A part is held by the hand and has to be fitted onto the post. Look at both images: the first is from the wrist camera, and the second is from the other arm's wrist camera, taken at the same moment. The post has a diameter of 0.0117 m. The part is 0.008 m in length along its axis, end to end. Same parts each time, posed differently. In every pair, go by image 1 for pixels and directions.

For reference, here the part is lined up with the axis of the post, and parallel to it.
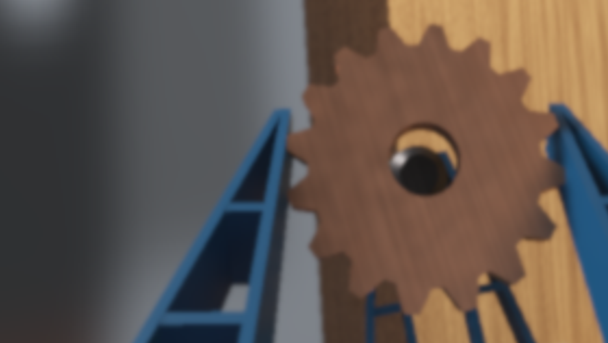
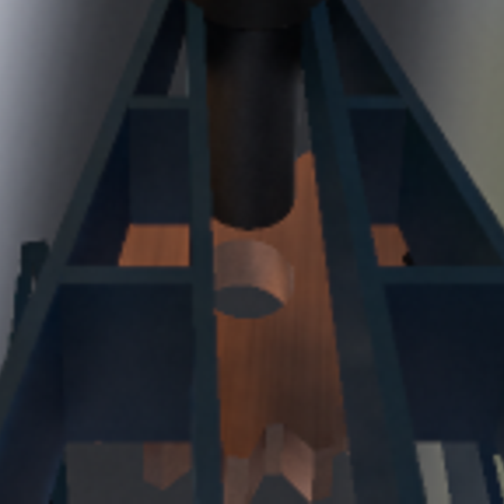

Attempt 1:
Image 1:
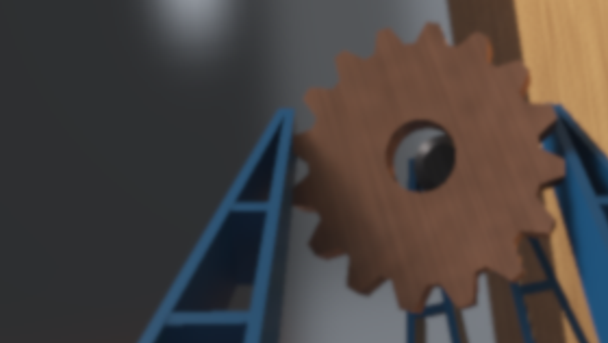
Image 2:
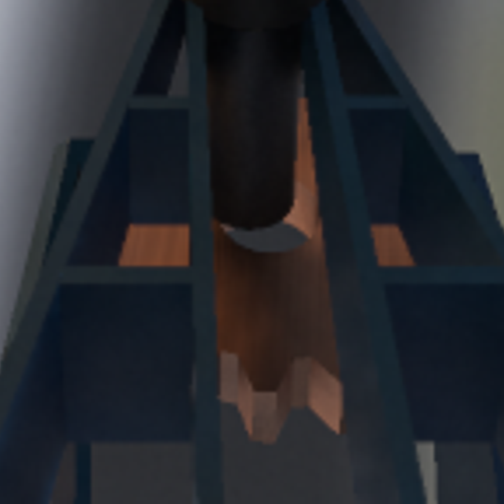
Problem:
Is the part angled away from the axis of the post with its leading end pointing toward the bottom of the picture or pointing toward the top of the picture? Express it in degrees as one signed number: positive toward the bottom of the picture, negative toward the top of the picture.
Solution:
2.5

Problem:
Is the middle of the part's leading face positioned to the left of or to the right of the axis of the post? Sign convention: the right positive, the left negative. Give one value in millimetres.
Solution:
-2.8

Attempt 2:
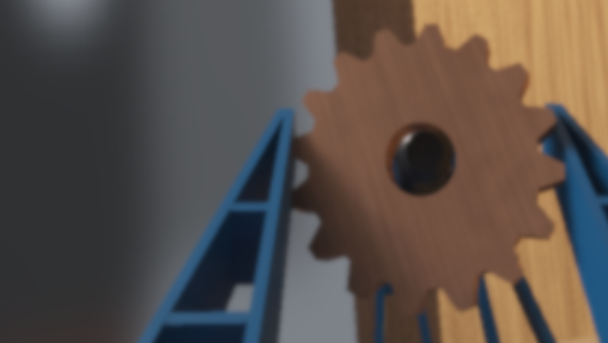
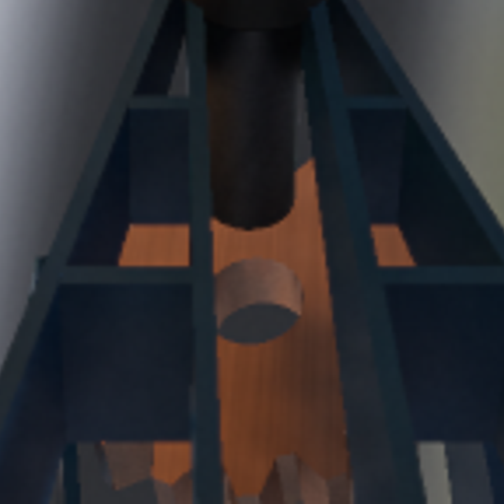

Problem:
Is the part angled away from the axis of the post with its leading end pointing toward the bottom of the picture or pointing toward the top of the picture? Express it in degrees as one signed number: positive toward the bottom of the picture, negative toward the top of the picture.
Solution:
0.0

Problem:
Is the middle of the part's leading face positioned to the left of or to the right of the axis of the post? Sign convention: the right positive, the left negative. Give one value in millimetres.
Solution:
0.0

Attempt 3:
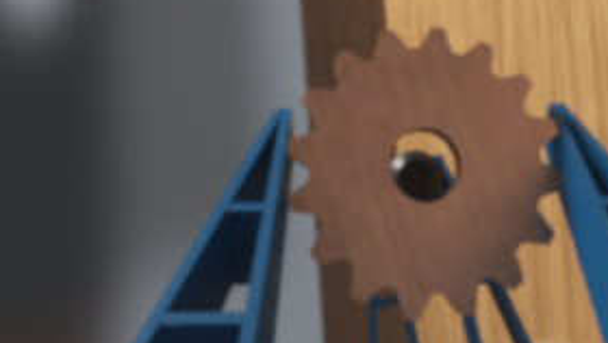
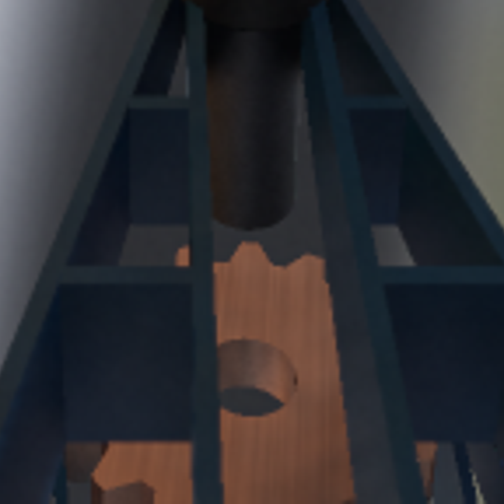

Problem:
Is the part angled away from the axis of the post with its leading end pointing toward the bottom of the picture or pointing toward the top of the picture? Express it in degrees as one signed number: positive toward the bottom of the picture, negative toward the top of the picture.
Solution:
-4.7

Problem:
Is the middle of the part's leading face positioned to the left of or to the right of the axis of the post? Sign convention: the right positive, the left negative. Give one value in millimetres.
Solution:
-0.3
